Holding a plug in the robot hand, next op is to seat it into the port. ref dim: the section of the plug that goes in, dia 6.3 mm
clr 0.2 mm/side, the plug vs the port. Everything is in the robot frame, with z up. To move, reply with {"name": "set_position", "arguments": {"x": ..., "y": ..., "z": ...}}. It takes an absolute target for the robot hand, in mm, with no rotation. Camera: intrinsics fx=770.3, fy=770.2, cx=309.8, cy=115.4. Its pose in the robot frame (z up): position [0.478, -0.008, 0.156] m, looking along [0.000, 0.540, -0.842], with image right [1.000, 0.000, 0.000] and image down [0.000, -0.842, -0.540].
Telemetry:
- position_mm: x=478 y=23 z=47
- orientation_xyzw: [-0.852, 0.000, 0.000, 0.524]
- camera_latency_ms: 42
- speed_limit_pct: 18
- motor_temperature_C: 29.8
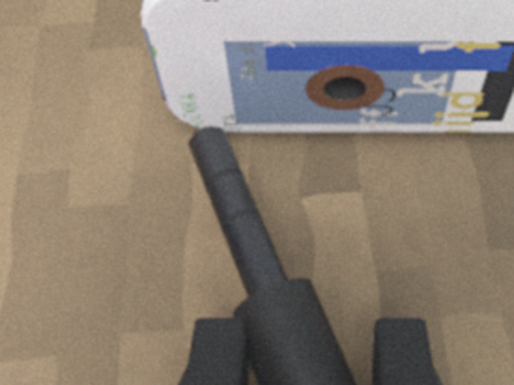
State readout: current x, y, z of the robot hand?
x=478 y=23 z=47
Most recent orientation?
[-0.852, 0.000, 0.000, 0.524]
